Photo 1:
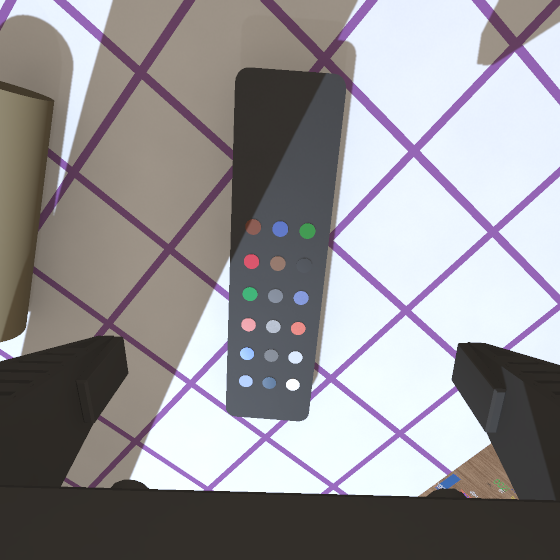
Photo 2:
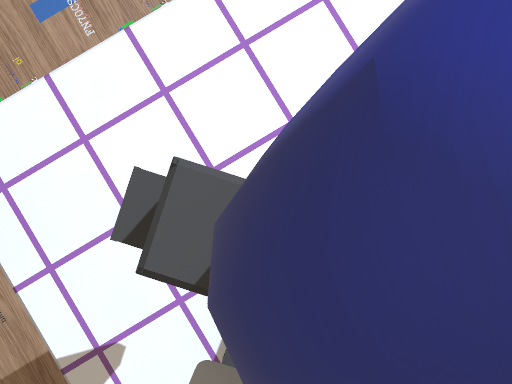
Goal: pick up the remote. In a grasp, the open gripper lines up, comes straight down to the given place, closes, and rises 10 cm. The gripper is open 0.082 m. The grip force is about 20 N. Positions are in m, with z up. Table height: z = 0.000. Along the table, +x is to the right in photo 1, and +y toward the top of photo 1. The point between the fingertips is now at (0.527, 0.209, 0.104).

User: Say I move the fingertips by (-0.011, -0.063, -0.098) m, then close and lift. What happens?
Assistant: It's held firmly, and lifts cleanly.

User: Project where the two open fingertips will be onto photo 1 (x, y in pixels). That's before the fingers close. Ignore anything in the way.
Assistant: (192, 362) and (346, 365)

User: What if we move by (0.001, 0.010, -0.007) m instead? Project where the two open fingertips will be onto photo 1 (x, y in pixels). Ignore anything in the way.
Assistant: (135, 307) and (452, 313)

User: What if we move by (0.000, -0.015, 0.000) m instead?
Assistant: (134, 405) and (445, 412)

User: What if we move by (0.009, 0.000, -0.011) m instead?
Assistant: (174, 335) and (472, 340)
